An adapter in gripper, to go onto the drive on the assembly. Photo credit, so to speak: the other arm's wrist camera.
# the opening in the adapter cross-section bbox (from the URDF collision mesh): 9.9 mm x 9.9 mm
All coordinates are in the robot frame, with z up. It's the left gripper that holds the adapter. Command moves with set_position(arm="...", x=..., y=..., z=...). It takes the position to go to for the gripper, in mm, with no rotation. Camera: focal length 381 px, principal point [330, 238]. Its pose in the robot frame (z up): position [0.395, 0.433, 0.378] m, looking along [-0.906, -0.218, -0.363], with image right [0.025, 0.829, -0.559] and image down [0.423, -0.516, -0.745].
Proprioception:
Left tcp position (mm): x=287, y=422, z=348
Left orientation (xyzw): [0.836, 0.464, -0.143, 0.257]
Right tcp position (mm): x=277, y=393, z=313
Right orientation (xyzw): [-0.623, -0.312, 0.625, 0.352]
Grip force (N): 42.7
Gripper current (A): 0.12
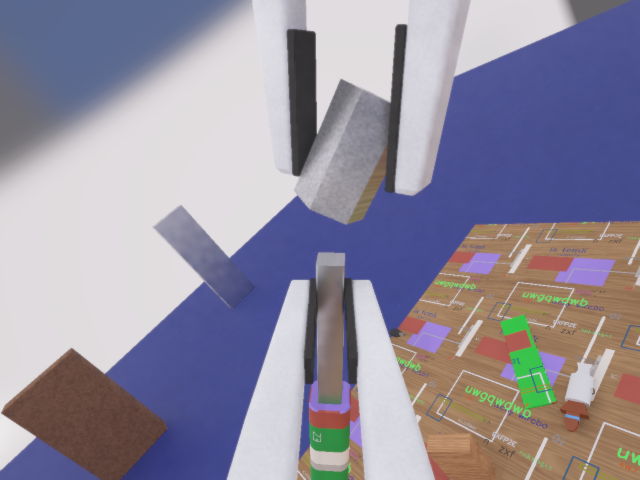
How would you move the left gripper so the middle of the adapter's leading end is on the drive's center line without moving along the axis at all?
set_position(arm="left", x=283, y=423, z=347)

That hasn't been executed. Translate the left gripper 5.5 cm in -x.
set_position(arm="left", x=232, y=422, z=348)
